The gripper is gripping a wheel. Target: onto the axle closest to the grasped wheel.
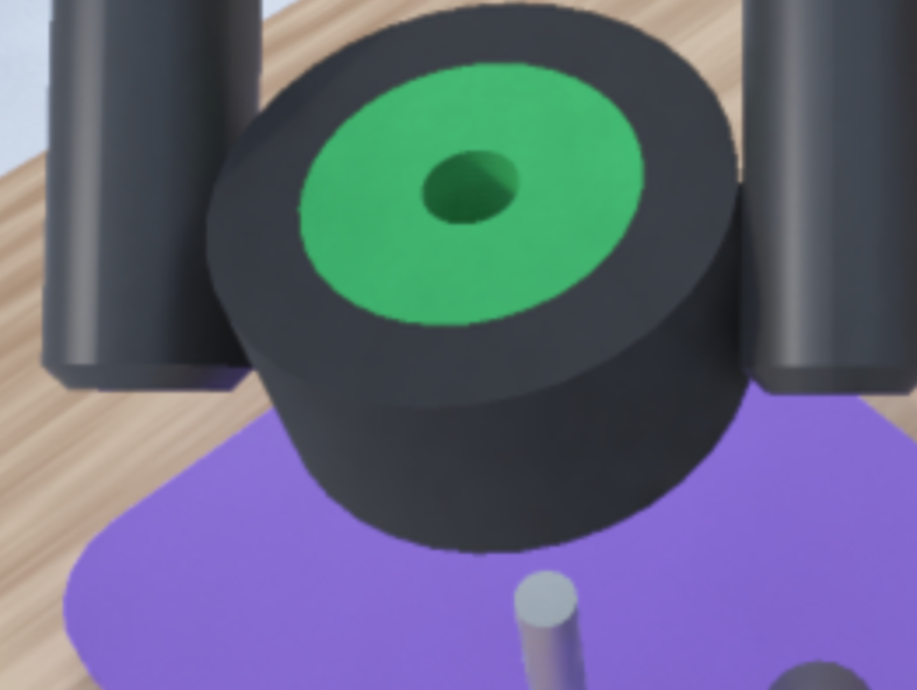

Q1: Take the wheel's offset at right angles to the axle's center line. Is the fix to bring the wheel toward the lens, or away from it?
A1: Toward the lens, 2 mm.

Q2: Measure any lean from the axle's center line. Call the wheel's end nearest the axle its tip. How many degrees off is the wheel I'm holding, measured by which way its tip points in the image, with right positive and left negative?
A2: 6°
